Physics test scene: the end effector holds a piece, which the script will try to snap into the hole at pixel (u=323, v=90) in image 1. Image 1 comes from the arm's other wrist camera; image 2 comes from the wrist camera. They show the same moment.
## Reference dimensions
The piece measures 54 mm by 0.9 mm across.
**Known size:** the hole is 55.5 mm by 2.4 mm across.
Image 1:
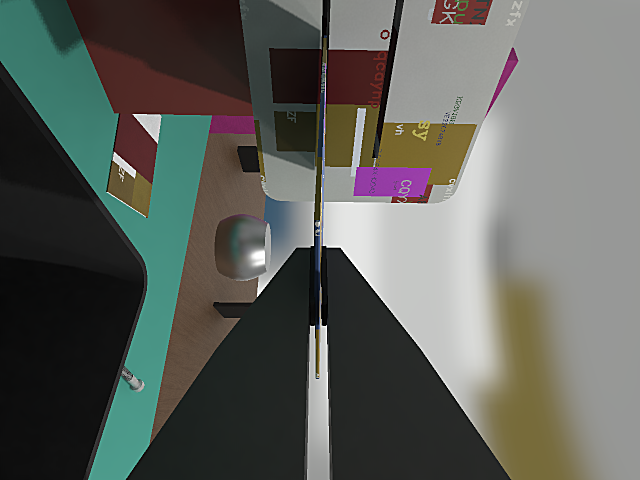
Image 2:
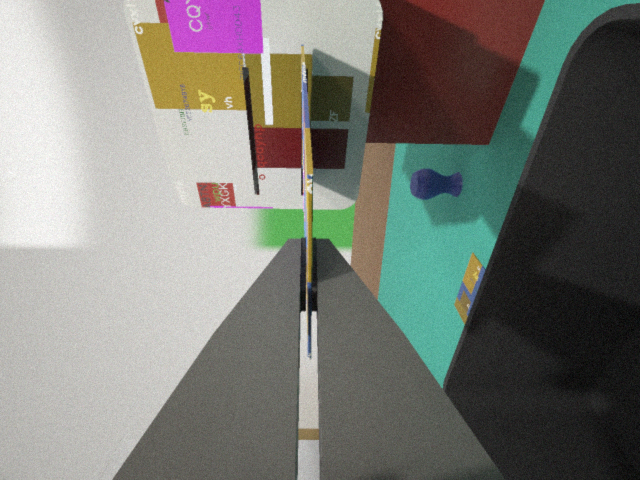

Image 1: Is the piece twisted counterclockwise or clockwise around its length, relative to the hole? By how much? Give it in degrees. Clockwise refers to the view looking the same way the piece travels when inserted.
counterclockwise, 1°

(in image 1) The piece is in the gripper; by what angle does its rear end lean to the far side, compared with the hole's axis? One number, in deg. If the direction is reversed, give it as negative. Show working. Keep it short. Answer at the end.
Leading end at [324, 116]
50 mm back along its center line: [321, 204]
If it were straight, that would be at [326, 207]
The difference has a component of 3.5 px to the near side
At about 2.78 px/mm, that's 3.5 / 2.78 = 1.3 mm
Its rear end leans asin(1.3 / 50) = 1° that way, so its leading end points to the far side
So: -1

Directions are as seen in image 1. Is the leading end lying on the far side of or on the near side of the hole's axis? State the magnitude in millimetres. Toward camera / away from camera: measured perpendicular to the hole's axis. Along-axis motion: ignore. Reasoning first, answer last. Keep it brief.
Image 1: leading end at [324, 116], hole at [323, 90]
Image 2: leading end at [303, 120], hole at [304, 140]
Let g be the gap along the axis, d the offset away from image 1's camera, and s the offset to the right in image 1
s ≈ 0.0 mm
In image 1 it looks 9.0 mm out along the axis: 0.41 g + 0.91 d = 9.0
In image 2 it looks -7.5 mm out along the axis: 0.41 g - 0.91 d + 0.06 s = -7.5
Solving: g = 1.8 mm, d = 9.1 mm
So: far side, 9.1 mm

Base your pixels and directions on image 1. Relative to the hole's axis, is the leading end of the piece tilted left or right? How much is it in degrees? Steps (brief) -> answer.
Leading end at [324, 116]
50 mm back along its center line: [321, 204]
If it were straight, that would be at [326, 207]
The difference has a component of 4.8 px left
At about 3.71 px/mm, that's 4.8 / 3.71 = 1.3 mm
Its rear end leans asin(1.3 / 50) = 1° that way, so its leading end points right
So: right, 1°

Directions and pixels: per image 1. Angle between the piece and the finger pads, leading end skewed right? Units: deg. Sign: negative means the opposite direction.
2
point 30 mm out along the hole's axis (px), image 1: [324, 135]
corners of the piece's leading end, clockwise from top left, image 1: [323, 39], [326, 40], [324, 174], [322, 174]
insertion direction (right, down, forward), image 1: [0.00, -0.73, 0.69]
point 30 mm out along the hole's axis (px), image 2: [303, 176]
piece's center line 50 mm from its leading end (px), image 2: [305, 190]
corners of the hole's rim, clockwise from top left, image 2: [301, 68], [308, 68], [306, 195], [301, 195]
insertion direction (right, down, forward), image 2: [0.00, -0.63, 0.78]
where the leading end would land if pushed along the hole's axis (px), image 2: [303, 118]
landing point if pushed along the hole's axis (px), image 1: [324, 114]

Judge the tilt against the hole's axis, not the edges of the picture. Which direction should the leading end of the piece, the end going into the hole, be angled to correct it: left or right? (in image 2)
right

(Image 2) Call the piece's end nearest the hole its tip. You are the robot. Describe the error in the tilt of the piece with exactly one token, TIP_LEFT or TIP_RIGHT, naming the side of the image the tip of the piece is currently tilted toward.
TIP_LEFT
